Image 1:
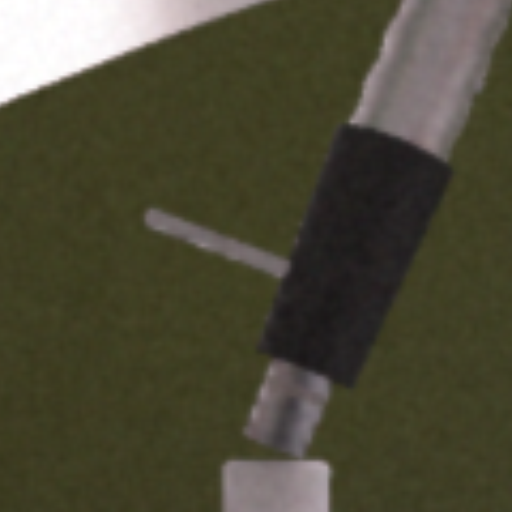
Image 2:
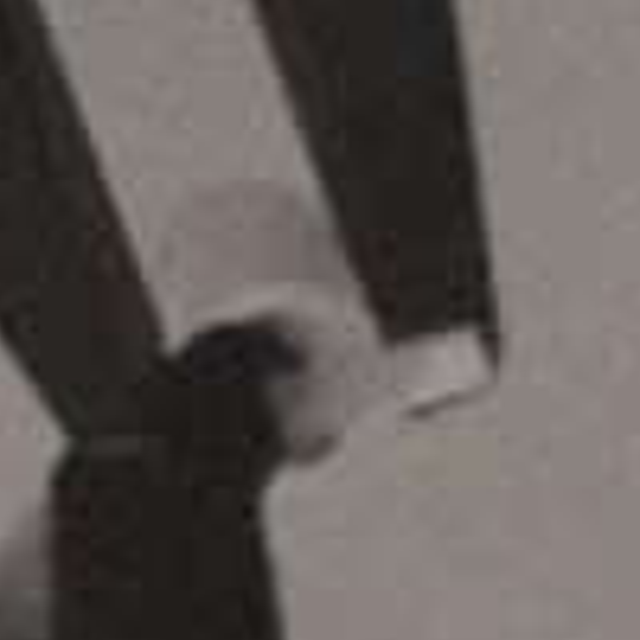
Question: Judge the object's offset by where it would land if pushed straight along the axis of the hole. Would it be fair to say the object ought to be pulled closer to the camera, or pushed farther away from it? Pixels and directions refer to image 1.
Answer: pushed
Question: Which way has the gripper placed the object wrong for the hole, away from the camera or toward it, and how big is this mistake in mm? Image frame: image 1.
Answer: Toward the camera, 3.9 mm.
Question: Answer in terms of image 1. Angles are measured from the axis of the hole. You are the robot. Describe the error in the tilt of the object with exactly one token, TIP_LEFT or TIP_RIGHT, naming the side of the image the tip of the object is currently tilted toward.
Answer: TIP_LEFT
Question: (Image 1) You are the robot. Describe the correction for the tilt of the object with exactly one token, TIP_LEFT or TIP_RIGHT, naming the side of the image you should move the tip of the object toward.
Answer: TIP_RIGHT
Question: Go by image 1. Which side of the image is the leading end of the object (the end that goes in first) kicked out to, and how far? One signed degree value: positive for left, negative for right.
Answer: 20.7°
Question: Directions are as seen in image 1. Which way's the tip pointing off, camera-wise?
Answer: Away from the camera.
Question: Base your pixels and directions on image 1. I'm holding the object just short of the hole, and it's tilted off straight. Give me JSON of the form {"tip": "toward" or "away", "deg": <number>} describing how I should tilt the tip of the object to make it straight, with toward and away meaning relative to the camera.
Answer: {"tip": "toward", "deg": 4.9}
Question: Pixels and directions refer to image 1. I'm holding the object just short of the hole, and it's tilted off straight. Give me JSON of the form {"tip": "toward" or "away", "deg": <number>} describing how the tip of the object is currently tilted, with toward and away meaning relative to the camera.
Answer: {"tip": "away", "deg": 4.9}
